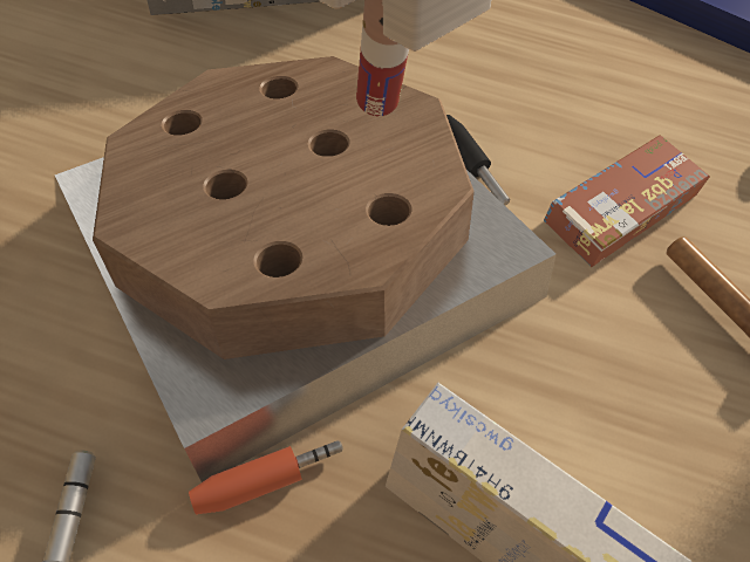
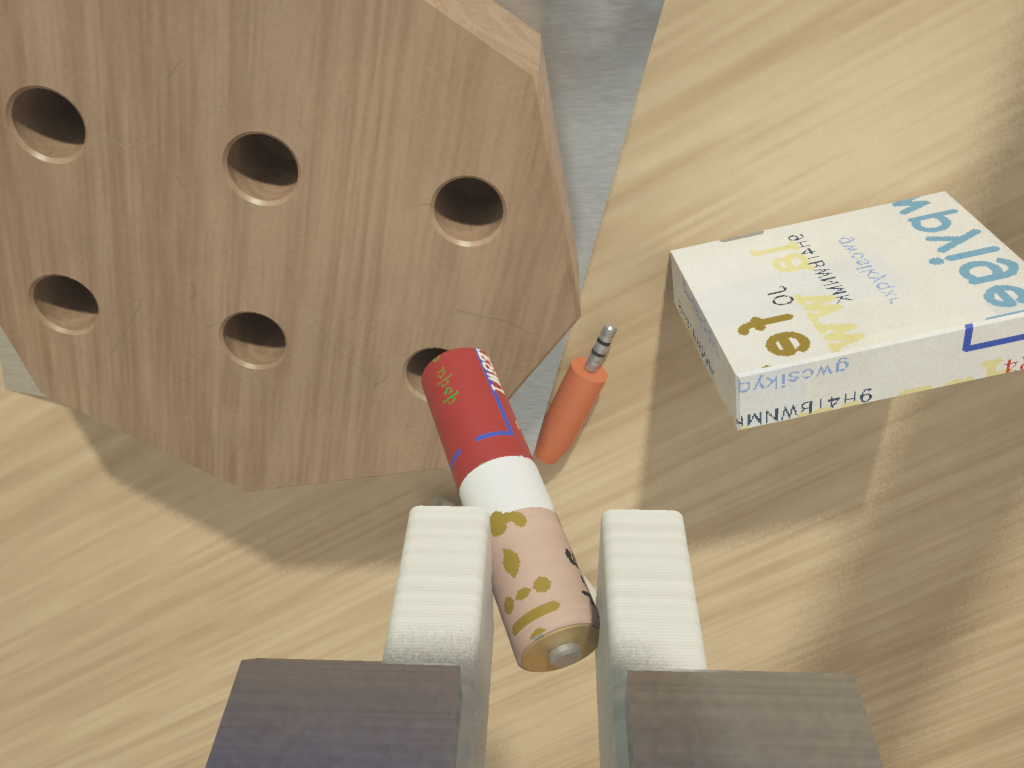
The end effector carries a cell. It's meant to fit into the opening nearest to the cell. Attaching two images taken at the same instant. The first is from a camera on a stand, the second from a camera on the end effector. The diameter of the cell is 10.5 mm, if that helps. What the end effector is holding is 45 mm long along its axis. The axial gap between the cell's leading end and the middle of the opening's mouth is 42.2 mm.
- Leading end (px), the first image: (377,98)
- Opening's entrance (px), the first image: (388,209)
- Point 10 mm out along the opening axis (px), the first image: (388,183)
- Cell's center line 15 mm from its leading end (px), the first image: (382,61)
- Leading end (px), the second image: (456,372)
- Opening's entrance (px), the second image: (468,212)
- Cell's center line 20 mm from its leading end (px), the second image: (498,481)
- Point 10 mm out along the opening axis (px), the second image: (463,237)
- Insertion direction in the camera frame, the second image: [0.04, -0.58, 0.81]
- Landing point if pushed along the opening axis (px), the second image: (477,236)
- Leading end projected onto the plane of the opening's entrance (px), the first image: (380,219)

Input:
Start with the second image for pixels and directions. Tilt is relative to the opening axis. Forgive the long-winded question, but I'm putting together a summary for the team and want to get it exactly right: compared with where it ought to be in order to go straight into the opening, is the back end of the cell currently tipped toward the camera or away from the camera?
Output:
Away

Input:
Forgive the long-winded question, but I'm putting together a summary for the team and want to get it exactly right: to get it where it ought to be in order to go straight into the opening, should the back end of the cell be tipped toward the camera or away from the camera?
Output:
Toward

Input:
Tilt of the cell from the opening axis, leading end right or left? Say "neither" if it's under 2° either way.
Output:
Left

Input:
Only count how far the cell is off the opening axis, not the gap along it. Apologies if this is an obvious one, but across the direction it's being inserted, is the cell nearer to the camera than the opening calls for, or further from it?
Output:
further

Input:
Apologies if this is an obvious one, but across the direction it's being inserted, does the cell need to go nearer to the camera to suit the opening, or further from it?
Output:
nearer

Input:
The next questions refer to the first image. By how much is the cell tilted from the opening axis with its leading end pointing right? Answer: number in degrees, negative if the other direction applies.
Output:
-5
